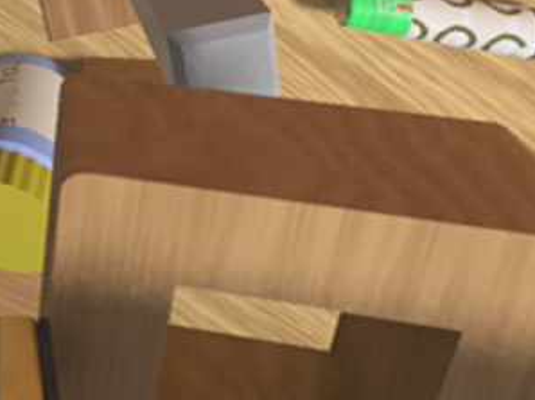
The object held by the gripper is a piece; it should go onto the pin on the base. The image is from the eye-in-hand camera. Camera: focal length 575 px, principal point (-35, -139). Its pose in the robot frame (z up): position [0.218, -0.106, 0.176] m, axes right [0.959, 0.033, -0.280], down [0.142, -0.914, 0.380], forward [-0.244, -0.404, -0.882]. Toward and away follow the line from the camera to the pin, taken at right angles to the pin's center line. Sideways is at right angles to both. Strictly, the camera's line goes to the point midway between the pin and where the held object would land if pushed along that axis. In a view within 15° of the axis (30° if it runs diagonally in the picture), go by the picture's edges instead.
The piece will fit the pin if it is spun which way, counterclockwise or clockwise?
counterclockwise
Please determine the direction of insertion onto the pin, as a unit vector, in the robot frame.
[-0.26, -0.08, -0.96]
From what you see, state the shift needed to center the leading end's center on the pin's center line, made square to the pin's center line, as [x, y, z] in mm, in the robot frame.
[11.1, 3.1, -3.2]
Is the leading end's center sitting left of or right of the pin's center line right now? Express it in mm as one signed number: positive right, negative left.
-11
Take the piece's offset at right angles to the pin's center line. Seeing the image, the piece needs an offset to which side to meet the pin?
The right
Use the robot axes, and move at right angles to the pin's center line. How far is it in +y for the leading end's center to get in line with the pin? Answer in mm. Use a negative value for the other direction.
3
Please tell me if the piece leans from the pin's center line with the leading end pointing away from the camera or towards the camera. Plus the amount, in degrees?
Away, 6°
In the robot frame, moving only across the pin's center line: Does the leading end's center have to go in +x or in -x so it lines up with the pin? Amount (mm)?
+x, 11 mm
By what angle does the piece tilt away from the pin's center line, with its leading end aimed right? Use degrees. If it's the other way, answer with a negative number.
5
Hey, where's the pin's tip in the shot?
(229, 72)
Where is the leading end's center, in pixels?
(241, 259)
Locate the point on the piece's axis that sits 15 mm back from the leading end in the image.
(286, 391)
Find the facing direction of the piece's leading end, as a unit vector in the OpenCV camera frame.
[0.14, -0.27, 0.95]
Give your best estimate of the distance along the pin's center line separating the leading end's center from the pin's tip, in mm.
34 mm
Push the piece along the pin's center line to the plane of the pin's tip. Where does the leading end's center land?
(164, 83)
